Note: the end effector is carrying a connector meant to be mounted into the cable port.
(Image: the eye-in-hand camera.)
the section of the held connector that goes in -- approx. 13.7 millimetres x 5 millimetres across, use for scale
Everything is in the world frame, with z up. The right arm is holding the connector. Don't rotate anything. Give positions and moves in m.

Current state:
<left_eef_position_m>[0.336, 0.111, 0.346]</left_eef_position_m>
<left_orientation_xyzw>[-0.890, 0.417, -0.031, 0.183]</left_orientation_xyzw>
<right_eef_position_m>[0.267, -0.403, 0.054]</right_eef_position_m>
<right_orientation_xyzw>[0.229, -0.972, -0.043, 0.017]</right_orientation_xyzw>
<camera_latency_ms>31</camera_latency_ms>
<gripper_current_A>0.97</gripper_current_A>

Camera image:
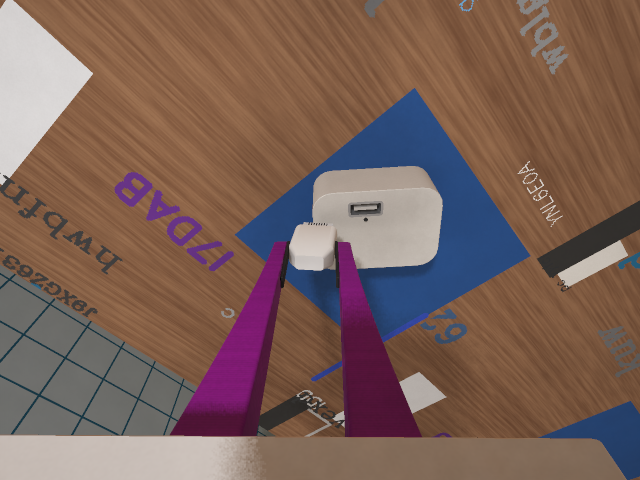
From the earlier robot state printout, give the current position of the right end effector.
[0.267, -0.403, 0.054]
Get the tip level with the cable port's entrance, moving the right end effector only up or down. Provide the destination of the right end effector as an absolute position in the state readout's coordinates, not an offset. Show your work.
Now at [0.267, -0.403, 0.054]
Move by [0.000, 0.000, -0.007]
x: 0.267 + 0.000 = 0.267
y: -0.403 + 0.000 = -0.403
z: 0.054 - 0.007 = 0.047
Final answer: [0.267, -0.403, 0.047]
